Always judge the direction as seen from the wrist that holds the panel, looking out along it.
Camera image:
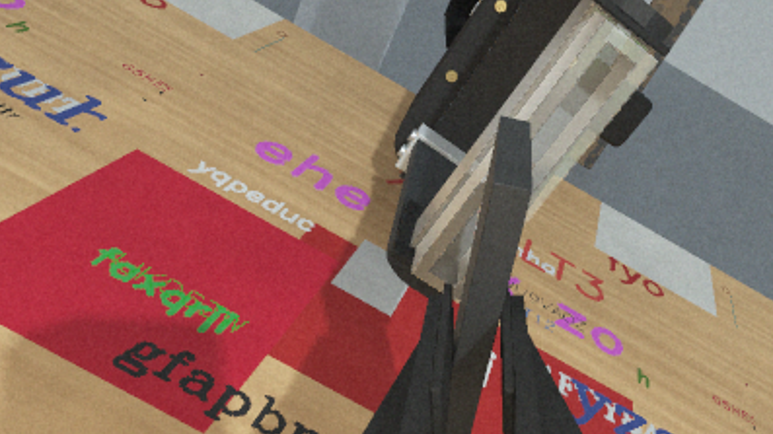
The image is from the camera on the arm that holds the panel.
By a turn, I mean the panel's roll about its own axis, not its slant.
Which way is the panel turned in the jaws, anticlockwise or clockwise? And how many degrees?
12° clockwise
